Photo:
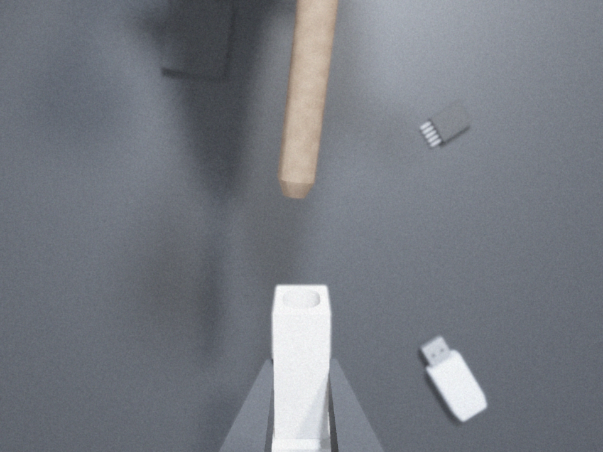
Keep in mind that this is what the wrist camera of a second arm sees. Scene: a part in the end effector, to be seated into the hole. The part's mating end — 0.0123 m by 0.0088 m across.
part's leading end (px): (293, 195)
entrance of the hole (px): (301, 298)
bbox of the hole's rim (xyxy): [282, 288, 320, 308]
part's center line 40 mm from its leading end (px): (315, 19)
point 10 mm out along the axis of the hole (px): (301, 261)
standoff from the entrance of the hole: 27.6 mm
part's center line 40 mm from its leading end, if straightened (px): (293, 17)
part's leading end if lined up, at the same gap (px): (301, 194)
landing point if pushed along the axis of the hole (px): (294, 300)
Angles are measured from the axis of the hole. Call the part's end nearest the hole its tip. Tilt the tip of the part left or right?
Right
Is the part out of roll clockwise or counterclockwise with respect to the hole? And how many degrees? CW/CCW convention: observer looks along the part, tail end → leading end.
counterclockwise, 6 degrees
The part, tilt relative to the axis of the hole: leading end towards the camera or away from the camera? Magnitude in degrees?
towards, 1 degree
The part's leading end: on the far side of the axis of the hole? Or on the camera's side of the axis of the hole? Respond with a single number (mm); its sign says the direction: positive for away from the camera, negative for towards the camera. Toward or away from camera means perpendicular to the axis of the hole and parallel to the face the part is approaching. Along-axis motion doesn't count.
-1.5
